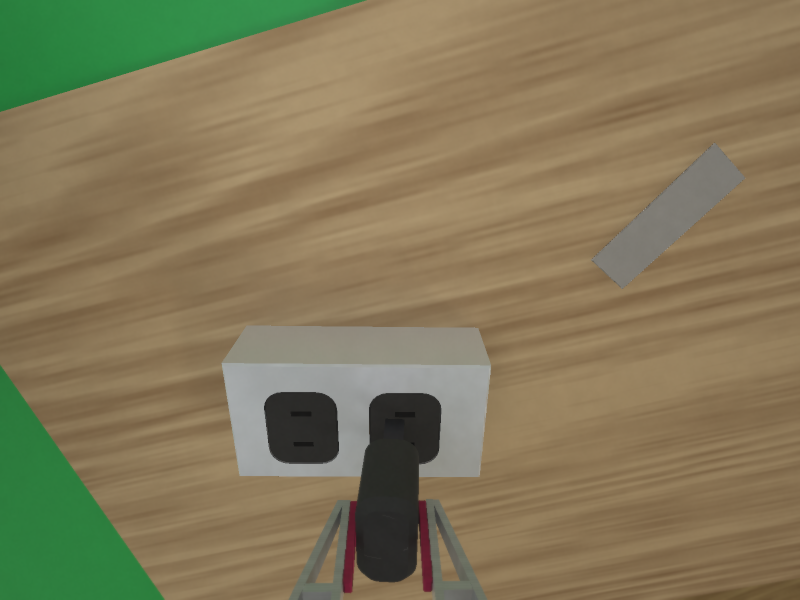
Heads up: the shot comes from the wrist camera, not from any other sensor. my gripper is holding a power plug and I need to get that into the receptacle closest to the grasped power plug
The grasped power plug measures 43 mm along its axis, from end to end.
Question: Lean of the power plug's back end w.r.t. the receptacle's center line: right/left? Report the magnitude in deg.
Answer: Left, 3 degrees

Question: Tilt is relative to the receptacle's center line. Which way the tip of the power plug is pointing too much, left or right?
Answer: It points too much to the right.

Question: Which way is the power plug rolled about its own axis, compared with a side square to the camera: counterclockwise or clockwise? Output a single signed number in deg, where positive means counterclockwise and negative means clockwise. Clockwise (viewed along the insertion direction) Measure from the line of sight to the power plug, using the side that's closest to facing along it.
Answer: 3

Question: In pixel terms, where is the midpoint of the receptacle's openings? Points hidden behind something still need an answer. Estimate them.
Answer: (404, 430)

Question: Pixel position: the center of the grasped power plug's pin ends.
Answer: (394, 435)

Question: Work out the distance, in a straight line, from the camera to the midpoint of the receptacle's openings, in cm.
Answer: 16.5 cm

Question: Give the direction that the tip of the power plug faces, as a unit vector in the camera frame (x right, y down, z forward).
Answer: [0.03, -0.39, 0.92]

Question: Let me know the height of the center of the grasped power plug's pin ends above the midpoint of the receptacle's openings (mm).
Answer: 2.4 mm

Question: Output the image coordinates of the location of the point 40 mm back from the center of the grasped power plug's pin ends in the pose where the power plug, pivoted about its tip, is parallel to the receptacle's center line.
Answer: (393, 539)

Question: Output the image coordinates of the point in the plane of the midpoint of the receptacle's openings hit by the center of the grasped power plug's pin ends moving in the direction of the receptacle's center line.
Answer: (394, 430)
